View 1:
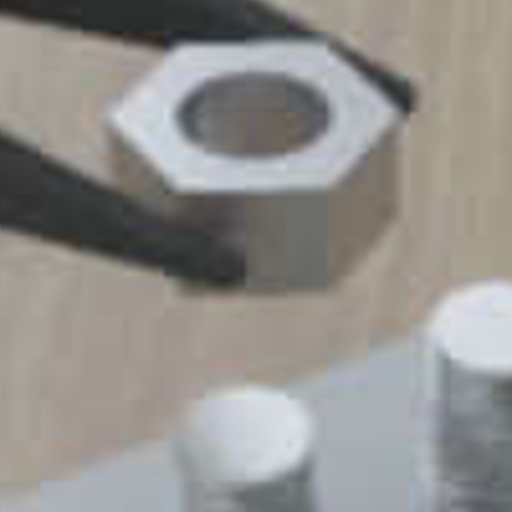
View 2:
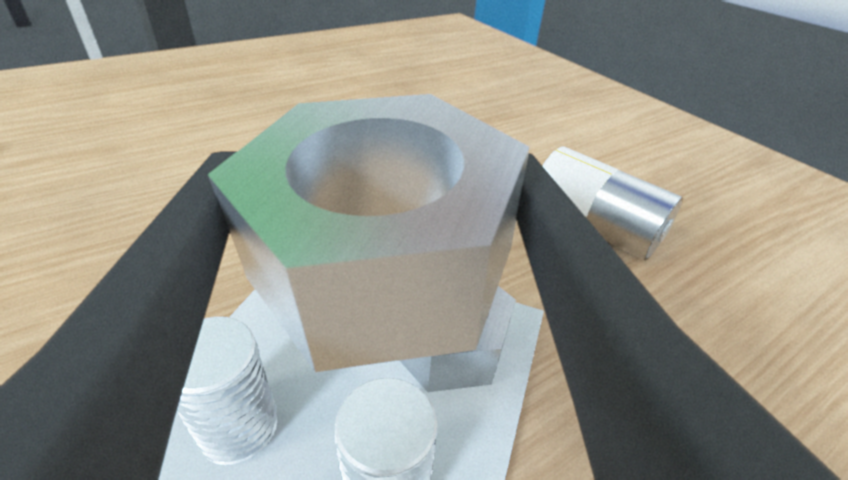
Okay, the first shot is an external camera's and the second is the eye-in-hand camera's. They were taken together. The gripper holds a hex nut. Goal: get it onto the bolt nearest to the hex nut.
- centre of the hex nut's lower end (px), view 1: [256, 223]
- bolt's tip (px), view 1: [244, 431]
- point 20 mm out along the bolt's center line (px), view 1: [241, 340]
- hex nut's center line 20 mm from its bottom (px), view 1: [253, 117]
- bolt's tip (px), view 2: [386, 420]
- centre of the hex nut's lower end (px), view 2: [383, 263]
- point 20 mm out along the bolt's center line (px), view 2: [386, 369]
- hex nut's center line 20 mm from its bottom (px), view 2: [375, 162]
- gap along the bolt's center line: 45.5 mm
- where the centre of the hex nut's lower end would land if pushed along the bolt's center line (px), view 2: [384, 406]
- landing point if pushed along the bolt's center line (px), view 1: [262, 438]

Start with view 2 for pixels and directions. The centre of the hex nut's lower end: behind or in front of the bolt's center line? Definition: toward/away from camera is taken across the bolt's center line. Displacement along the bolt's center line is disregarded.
behind

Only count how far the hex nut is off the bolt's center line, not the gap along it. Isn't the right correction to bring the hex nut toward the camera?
Yes

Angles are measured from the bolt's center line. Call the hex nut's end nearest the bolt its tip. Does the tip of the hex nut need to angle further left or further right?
Further left

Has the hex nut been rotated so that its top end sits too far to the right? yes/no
no

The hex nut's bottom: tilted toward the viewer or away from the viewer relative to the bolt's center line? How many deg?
away, 2°

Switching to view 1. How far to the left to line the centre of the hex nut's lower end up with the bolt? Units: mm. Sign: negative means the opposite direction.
2.9
